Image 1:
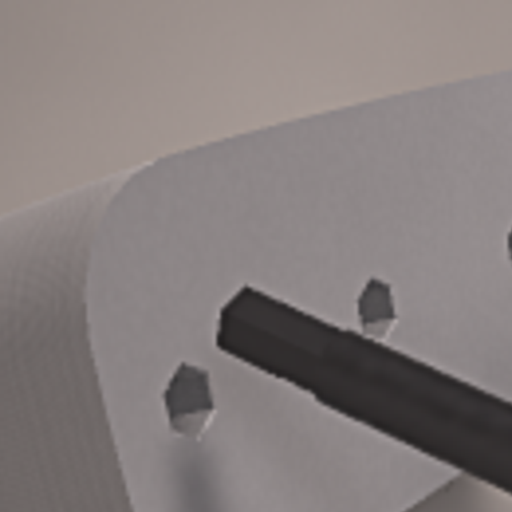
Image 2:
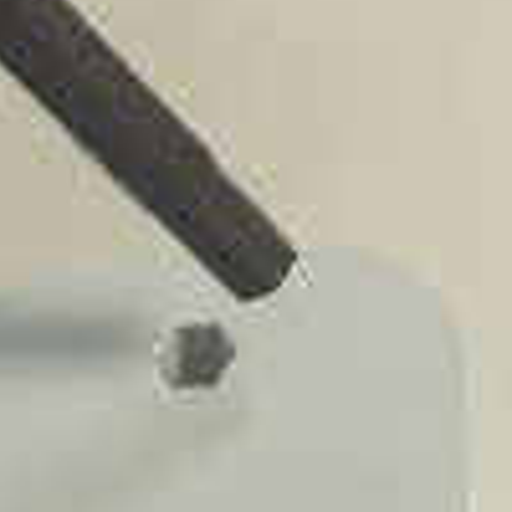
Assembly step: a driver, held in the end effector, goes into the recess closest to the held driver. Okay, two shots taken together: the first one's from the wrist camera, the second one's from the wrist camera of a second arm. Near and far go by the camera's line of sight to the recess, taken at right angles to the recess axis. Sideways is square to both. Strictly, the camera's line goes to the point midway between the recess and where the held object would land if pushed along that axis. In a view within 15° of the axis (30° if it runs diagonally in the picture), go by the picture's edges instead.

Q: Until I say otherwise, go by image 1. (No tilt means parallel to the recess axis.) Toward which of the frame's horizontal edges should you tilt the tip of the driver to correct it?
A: Toward the bottom edge
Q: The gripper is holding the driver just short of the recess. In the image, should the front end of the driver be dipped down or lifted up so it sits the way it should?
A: down
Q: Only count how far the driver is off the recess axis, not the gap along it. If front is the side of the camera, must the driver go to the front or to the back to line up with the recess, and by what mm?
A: To the back, 1.4 mm.
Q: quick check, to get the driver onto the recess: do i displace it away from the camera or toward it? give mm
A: away from the camera, 1.4 mm
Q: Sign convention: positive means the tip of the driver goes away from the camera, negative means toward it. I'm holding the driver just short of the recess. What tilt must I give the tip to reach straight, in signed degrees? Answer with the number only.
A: 4
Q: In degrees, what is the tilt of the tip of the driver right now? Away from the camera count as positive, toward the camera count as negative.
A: -4°
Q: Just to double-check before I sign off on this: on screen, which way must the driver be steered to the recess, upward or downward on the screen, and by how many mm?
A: Downward, 5.0 mm
